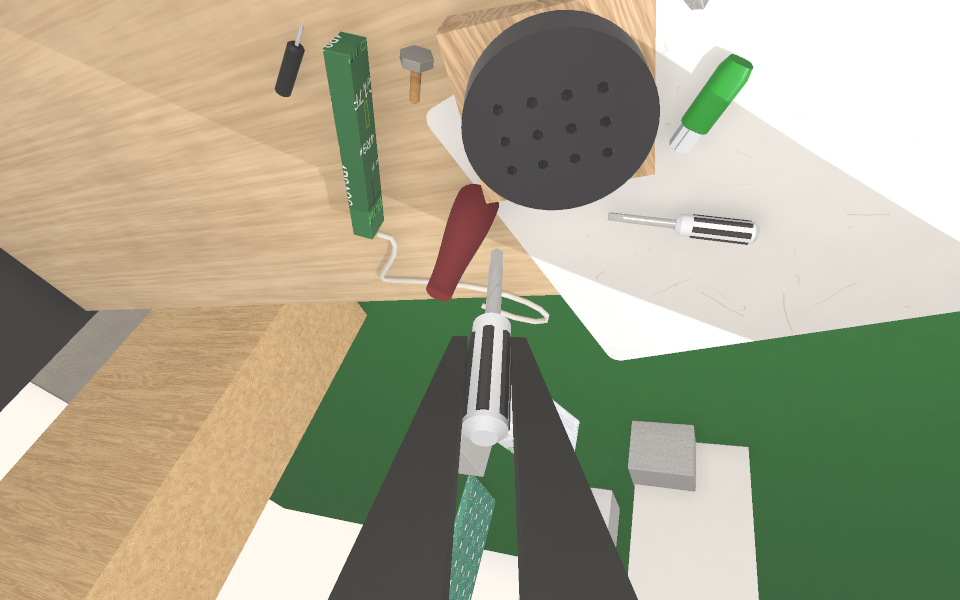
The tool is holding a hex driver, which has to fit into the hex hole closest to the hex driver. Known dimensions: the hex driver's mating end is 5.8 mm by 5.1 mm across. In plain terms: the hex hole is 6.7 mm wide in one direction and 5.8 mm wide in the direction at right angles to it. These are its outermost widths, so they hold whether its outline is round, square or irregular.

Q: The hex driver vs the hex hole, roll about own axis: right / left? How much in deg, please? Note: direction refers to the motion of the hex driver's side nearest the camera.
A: 14° right

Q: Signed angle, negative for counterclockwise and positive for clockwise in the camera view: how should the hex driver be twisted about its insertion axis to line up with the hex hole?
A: -14°
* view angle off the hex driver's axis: 35°
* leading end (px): (497, 253)
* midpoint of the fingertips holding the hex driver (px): (488, 343)

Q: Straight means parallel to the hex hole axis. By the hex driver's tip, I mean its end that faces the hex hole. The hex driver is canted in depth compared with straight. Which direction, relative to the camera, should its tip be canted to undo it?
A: Toward the camera
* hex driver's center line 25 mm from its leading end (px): (494, 289)

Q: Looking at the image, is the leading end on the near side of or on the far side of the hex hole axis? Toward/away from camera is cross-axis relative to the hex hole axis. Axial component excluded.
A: far side

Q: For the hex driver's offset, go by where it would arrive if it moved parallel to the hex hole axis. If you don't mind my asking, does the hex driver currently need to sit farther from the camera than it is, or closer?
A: closer
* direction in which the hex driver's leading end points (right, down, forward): [0.06, -0.64, 0.76]
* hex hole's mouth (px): (504, 141)
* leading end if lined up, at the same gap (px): (501, 247)
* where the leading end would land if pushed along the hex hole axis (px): (501, 146)
